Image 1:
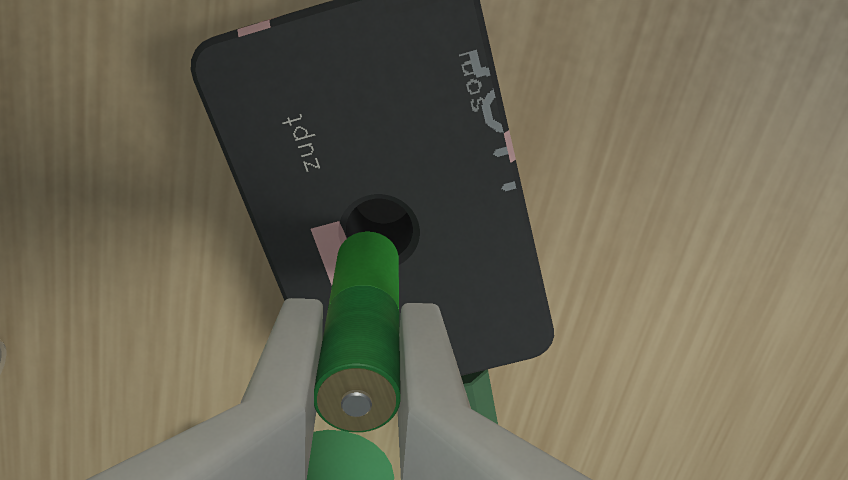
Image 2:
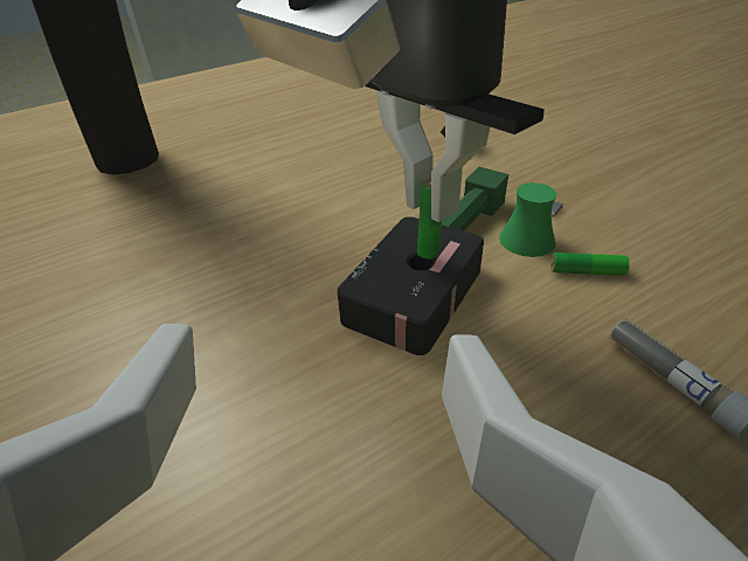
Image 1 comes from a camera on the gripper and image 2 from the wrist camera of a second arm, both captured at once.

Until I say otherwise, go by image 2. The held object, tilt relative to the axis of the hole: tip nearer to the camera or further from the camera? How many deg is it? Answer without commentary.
3° nearer
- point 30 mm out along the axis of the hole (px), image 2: (422, 223)
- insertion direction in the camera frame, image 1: [-0.02, -0.39, 0.92]
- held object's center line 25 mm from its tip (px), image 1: (363, 316)
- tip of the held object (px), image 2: (428, 253)

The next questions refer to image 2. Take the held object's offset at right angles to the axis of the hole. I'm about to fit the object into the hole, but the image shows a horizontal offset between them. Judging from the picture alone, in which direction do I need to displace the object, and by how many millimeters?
Left, 4.6 mm.

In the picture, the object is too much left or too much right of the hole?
Too much right
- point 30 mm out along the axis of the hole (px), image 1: (372, 290)
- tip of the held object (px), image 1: (368, 258)
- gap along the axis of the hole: 5.7 mm
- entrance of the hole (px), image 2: (421, 261)
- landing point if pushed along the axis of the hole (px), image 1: (369, 248)
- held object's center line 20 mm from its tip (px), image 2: (430, 226)
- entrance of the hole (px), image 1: (379, 232)
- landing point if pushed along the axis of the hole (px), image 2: (428, 259)

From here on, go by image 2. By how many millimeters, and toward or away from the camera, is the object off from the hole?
1.6 mm away from the camera.
